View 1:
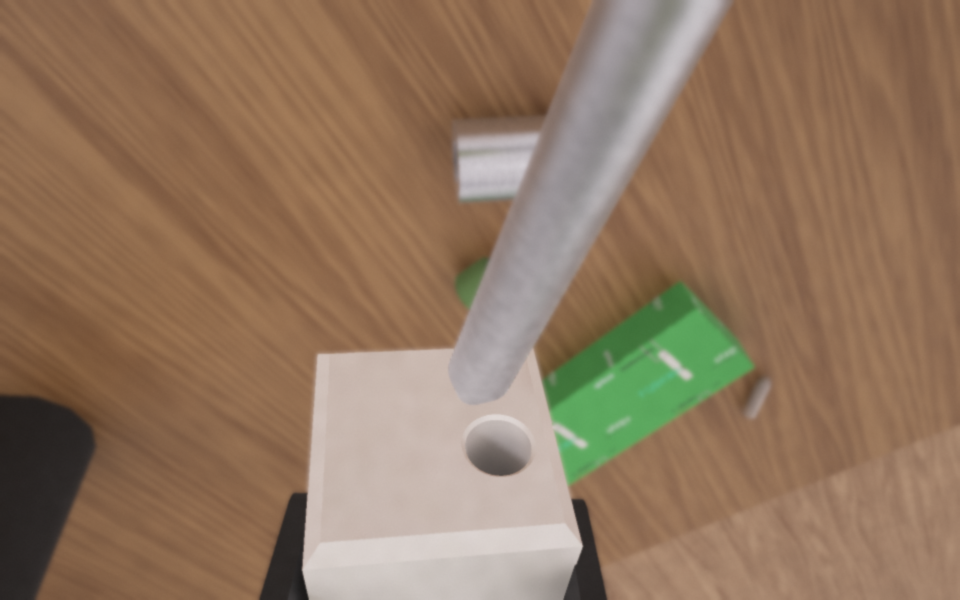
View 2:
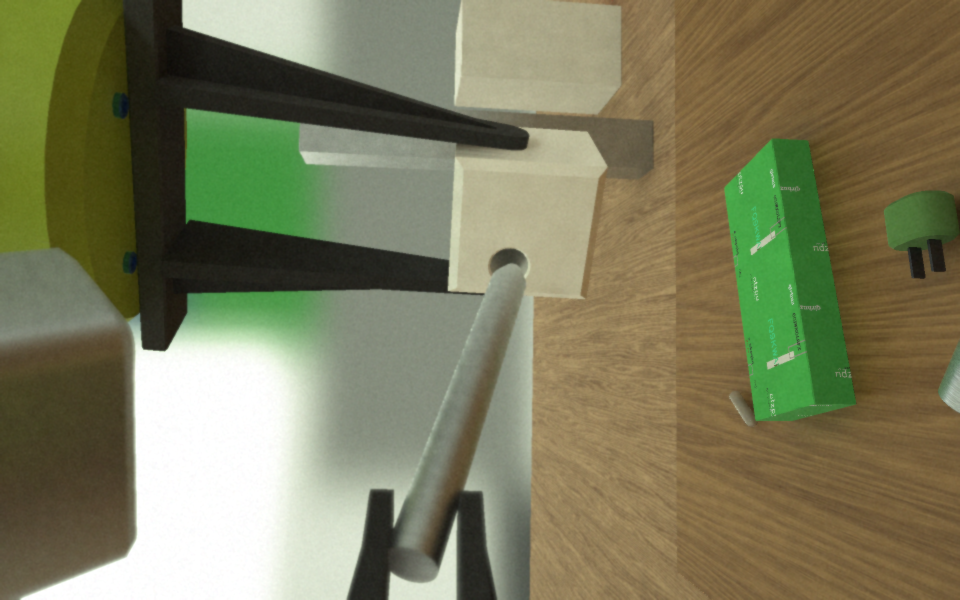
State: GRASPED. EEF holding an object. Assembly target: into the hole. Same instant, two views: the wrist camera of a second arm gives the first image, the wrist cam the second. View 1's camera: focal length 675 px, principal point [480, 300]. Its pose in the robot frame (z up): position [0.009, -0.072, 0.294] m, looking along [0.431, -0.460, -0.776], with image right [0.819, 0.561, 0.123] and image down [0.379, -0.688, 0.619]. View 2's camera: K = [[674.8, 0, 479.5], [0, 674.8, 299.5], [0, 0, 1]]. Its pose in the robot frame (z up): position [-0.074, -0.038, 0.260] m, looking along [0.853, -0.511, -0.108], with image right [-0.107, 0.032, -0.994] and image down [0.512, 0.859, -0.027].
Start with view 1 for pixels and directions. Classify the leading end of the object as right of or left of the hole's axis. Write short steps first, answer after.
Leading end at [471, 390], hole at [498, 444]
Gap along the axis ≈ 11.7 mm
Pushed straight in, it lands at [465, 447]
Its miss has a component of 32.2 px left
Scale that way ≈ 7.53 px/mm
Offset = 32.2 / 7.53 = 4.3 mm
Final answer: Left
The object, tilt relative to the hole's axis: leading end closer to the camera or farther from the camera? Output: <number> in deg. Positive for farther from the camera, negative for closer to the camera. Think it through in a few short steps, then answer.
If it were straight, the object would be seen about 40° from end-on
It's seen about 30° from end-on
Its rear end leans 40 - 30 = 10° closer to the camera, so its leading end points farther from the camera
Final answer: +10
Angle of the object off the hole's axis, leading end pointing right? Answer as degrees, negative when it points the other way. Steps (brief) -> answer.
Leading end at [471, 390]
30 mm back along its center line: [549, 229]
If it were straight, that would be at [492, 177]
The difference has a component of 62.6 px right
At about 11.36 px/mm, that's 62.6 / 11.36 = 5.5 mm
Its rear end leans asin(5.5 / 30) = 11° that way, so its leading end points left
Final answer: -11
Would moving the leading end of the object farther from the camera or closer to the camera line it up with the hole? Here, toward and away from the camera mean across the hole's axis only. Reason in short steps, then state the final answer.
View 1: leading end at [471, 390], hole at [498, 444]
View 2: leading end at [512, 271], hole at [509, 266]
Let g be the gap along the axis, d the offset away from view 1's camera, and s the offset to the right in view 1
s ≈ -4.3 mm
In view 1 it looks 5.7 mm out along the axis: 0.58 g + 0.81 d + 0.03 s = 5.7
In view 2 it looks 0.6 mm across the axis (right is positive): 0.92 d - 0.4 s = 0.6
Solving: g = 11.8 mm, d = -1.2 mm
Final answer: Farther
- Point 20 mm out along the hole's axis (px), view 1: [514, 340]
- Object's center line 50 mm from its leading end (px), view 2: [454, 439]
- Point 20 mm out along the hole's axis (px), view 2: [513, 307]
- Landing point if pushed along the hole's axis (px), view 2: [510, 249]
